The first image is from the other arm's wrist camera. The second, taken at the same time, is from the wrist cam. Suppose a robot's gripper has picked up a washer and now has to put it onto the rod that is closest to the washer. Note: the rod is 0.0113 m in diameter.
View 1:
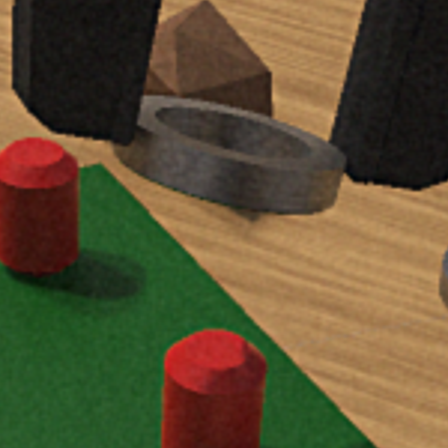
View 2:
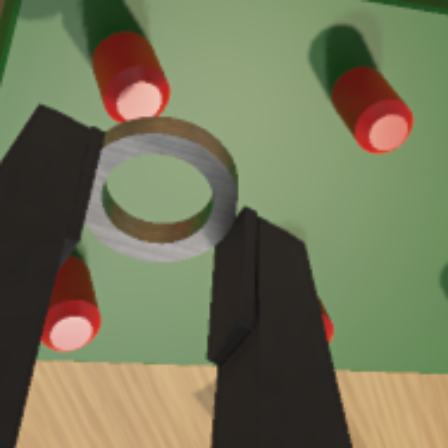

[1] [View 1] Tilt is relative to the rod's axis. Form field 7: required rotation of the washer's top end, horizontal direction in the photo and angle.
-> Left, 9°
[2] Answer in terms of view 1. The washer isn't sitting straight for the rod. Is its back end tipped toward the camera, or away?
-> Away
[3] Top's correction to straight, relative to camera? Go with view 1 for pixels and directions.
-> 15° toward the camera.
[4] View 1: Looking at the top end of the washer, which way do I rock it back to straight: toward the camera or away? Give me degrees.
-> Toward the camera, 15°
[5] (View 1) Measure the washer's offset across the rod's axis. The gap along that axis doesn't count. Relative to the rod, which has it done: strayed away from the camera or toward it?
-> away
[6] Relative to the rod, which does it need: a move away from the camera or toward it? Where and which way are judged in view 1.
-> toward
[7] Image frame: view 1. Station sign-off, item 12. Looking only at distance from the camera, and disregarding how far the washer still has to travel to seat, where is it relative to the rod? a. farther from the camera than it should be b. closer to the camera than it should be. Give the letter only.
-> a
